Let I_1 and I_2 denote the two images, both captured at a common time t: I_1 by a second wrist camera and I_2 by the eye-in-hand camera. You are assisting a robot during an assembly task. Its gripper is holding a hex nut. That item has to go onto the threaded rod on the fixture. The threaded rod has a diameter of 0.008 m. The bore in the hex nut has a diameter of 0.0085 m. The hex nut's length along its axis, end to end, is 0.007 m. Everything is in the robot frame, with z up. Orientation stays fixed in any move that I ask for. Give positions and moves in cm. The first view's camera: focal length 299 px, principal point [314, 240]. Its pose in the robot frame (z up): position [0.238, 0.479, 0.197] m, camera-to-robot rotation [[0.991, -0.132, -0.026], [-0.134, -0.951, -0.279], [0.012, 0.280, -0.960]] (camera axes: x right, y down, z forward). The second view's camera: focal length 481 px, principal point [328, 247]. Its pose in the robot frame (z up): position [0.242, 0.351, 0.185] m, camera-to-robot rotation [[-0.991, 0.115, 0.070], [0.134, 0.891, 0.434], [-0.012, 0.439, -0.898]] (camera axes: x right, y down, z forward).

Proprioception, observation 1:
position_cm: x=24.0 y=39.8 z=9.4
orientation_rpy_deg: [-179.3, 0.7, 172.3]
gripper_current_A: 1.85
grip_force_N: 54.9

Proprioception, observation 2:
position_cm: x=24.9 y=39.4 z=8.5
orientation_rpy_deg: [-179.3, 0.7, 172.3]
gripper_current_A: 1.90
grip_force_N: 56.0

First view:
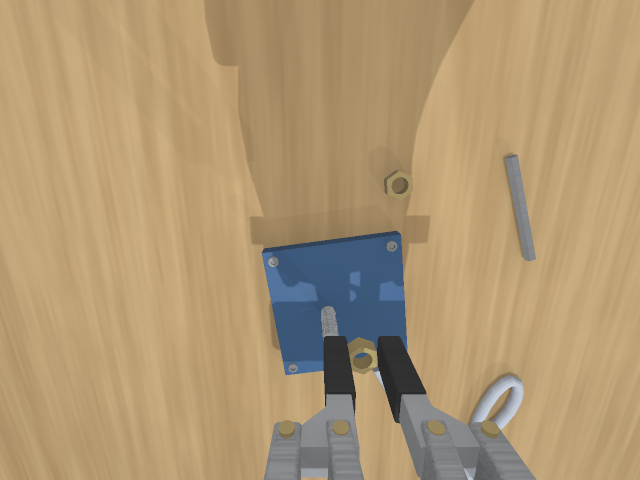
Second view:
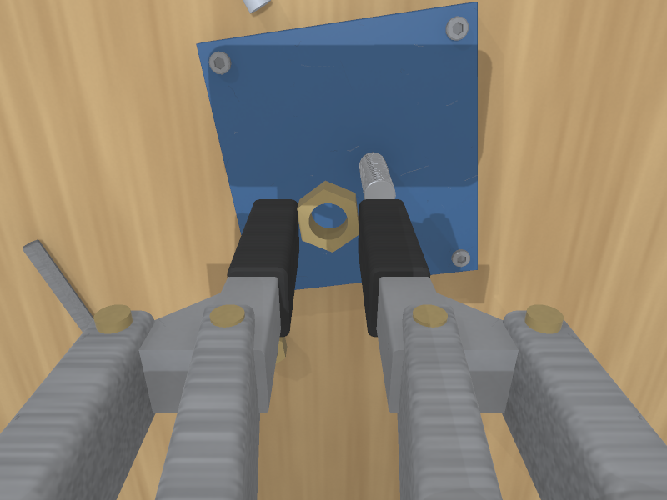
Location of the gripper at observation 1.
x=24.0 y=39.8 z=9.4
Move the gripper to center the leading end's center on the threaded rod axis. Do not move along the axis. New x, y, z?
x=23.7 y=39.5 z=8.5
